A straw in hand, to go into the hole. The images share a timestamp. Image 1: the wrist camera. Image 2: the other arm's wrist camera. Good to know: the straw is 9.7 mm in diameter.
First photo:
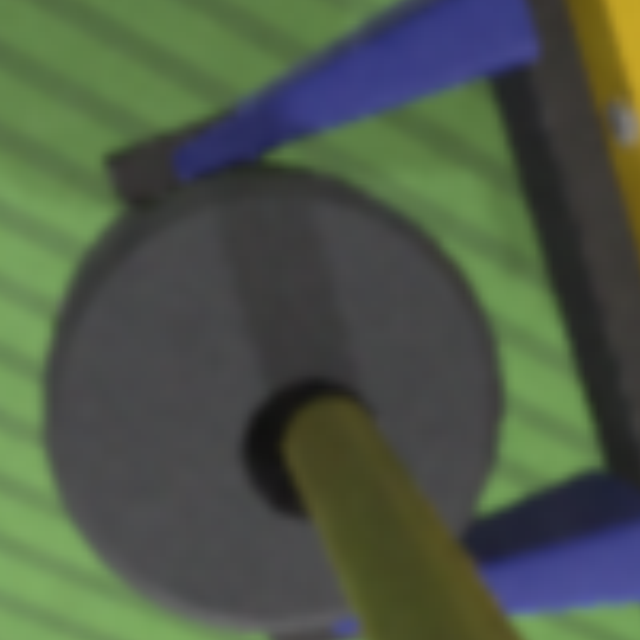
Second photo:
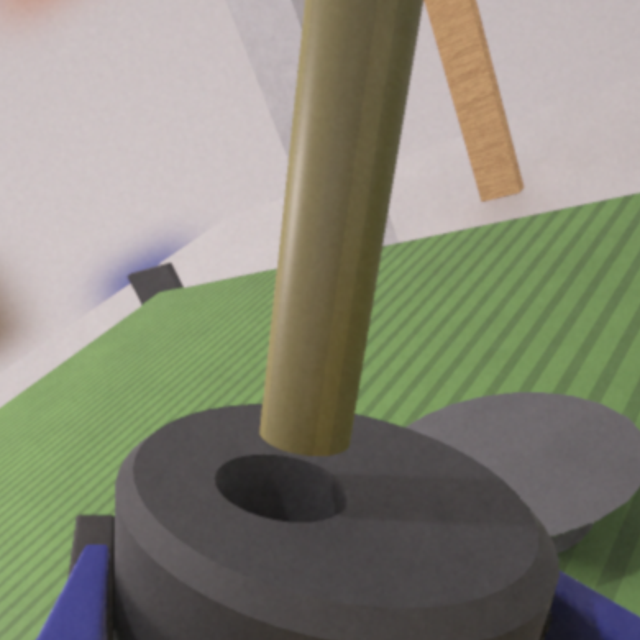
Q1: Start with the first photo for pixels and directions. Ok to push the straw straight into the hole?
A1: Yes. It's lined up and straight, so slide it straight in.
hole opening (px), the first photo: (313,450)
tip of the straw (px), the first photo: (332,444)
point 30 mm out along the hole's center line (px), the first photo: (342,509)
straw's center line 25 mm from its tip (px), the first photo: (360,494)
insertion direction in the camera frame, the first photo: [0.02, -0.24, 0.97]
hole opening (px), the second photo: (280,484)
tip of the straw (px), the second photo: (304,436)
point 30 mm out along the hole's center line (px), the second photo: (311,226)
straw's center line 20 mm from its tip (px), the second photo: (328,254)
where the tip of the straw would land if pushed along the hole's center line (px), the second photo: (296,493)
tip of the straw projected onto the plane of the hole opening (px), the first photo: (326,432)
